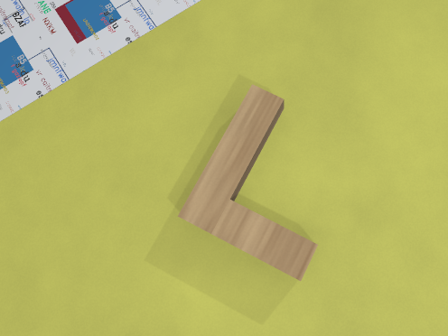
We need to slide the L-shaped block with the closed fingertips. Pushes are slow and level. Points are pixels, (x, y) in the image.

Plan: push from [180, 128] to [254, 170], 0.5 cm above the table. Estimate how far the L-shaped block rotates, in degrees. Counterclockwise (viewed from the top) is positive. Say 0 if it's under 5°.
-14
